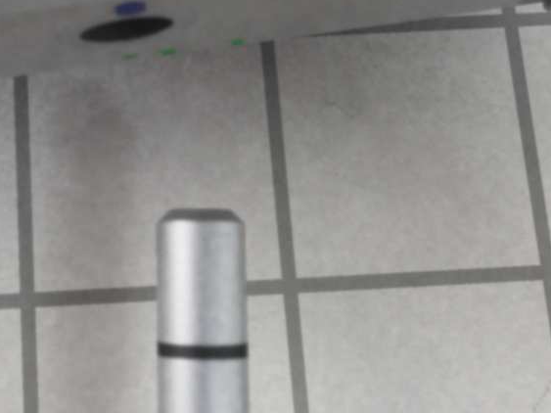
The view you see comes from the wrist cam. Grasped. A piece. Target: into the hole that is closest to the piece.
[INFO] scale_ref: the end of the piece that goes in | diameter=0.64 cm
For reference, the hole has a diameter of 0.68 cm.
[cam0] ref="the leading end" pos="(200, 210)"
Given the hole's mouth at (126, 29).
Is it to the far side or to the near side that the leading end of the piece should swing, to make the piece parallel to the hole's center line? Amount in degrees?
1° to the near side
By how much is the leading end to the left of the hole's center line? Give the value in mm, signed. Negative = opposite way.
-3.1
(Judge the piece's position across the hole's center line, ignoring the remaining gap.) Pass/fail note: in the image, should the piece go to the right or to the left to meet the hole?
To the left
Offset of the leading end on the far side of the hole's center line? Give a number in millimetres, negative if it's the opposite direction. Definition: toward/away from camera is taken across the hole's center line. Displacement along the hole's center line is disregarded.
4.3
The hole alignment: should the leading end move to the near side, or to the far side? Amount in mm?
4.3 mm to the near side
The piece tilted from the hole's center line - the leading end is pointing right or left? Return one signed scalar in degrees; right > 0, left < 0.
9
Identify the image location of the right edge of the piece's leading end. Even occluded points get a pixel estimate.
(231, 210)
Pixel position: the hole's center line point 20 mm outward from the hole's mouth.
(171, 321)
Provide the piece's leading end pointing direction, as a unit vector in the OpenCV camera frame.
[0.01, -0.98, 0.22]
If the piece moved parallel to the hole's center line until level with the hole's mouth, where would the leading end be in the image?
(171, 36)
